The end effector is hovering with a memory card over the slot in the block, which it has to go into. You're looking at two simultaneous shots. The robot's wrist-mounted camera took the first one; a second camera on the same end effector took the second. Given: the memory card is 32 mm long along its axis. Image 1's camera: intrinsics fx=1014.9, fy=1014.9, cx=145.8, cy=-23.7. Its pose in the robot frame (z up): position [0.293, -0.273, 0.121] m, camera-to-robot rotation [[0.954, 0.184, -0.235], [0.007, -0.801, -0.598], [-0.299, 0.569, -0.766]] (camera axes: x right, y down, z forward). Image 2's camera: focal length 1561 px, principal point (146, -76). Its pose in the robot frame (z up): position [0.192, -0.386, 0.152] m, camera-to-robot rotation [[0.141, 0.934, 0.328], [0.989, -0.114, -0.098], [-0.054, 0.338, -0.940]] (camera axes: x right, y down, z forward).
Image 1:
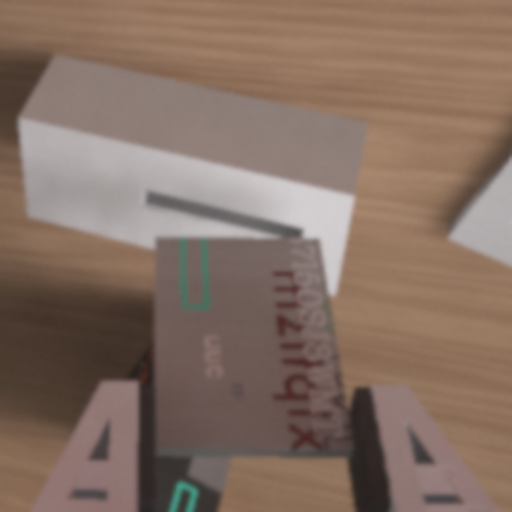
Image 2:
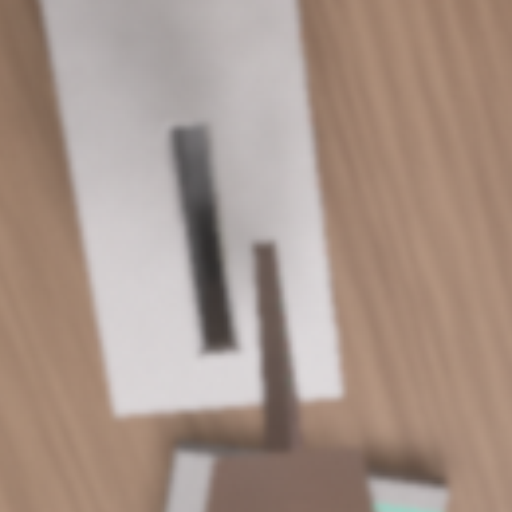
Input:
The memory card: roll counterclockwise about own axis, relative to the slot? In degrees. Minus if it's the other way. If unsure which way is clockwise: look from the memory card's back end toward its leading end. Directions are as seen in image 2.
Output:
0
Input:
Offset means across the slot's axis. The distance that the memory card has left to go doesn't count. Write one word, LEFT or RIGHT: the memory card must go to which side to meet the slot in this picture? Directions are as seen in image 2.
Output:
LEFT
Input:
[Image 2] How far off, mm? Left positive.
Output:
-7.1 mm
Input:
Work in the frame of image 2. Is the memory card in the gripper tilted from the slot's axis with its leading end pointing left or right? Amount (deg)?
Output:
left, 2 deg
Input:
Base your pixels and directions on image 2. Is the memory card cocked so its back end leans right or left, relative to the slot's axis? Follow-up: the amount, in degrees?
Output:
right, 2 deg
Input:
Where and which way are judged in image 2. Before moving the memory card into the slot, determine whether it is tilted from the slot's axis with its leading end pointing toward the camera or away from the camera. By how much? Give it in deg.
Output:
toward, 17 deg
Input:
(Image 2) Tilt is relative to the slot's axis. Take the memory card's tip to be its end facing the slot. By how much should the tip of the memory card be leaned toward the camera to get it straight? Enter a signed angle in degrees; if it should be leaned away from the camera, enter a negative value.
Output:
-17°
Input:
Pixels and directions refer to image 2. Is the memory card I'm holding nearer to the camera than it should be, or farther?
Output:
It's farther than it should be.
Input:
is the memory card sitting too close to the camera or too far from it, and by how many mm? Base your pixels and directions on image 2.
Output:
too far from the camera, 3.7 mm
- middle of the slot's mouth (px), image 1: (219, 217)
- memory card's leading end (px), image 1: (237, 241)
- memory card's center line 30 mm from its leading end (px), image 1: (252, 437)
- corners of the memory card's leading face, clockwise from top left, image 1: (155, 235), (319, 237), (318, 246), (155, 244)
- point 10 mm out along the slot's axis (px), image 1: (203, 267)
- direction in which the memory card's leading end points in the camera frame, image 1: [0.01, -0.60, 0.80]
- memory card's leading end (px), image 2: (277, 325)
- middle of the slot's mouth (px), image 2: (203, 241)
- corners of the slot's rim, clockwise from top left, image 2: (169, 130), (203, 126), (235, 347), (202, 350)
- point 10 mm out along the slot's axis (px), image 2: (201, 298)
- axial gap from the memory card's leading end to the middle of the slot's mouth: 8.9 mm
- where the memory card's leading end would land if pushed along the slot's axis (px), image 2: (274, 274)
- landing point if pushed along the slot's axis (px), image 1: (250, 196)
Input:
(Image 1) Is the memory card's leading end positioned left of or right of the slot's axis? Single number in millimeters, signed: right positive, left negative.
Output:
+3.5
